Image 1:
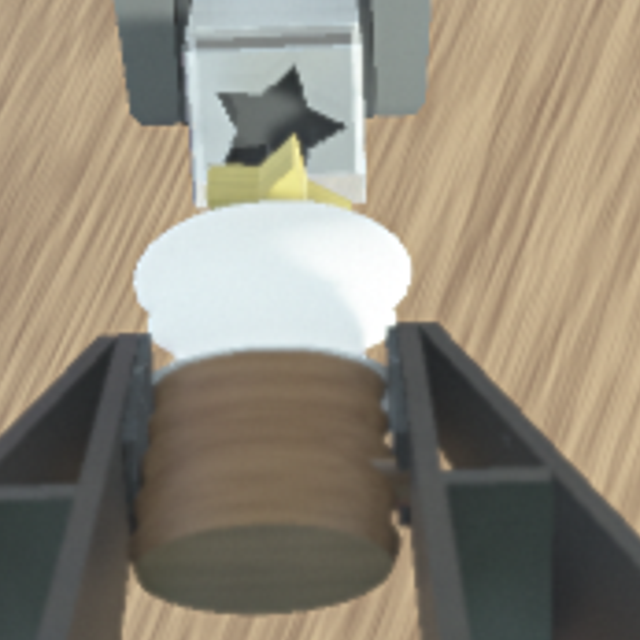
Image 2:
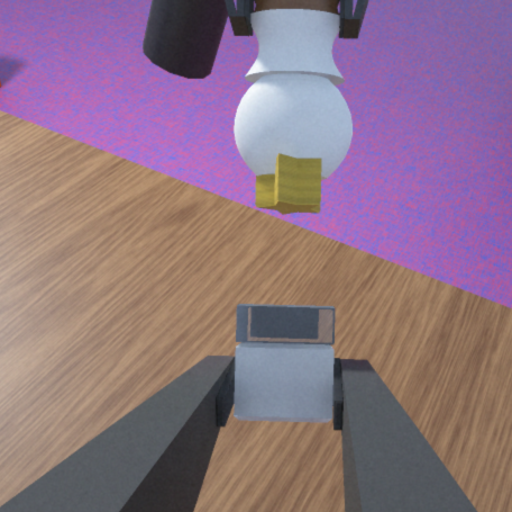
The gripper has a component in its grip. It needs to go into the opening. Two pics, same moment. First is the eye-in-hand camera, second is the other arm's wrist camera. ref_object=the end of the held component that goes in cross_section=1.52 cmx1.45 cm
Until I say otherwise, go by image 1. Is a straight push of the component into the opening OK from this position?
Yes. It's lined up and straight, so guide it straight in.
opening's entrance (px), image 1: [276, 129]
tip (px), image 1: [274, 201]
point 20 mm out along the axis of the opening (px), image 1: [274, 195]
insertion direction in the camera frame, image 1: [0.00, -0.37, 0.93]
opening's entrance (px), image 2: [288, 306]
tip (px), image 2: [291, 208]
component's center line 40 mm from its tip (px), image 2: [296, 27]
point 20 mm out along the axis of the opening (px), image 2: [291, 216]
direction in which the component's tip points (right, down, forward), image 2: [-0.03, 1.00, 0.00]
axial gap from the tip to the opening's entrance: 22 mm
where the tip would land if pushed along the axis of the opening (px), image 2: [288, 306]
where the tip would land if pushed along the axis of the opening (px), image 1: [276, 129]
